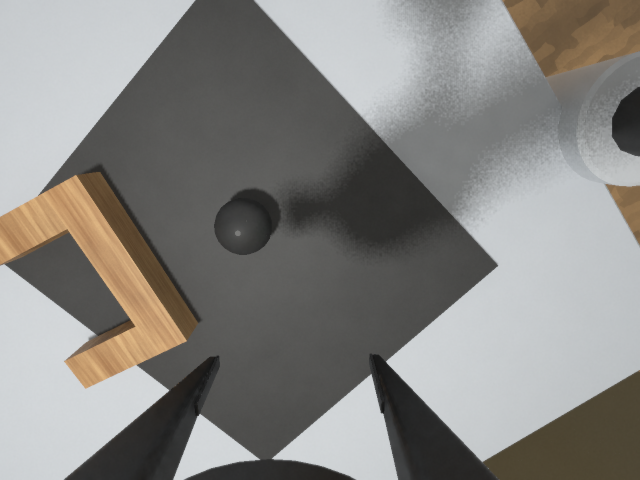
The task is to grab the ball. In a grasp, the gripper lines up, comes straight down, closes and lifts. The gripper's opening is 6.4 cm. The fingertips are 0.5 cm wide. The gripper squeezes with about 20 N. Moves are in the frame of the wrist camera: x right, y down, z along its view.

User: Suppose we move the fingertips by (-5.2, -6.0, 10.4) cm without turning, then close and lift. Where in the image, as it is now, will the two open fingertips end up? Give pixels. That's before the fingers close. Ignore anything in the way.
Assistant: (186, 228) and (276, 227)

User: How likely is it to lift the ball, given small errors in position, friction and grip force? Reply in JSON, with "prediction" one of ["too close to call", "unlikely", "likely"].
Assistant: {"prediction": "likely"}
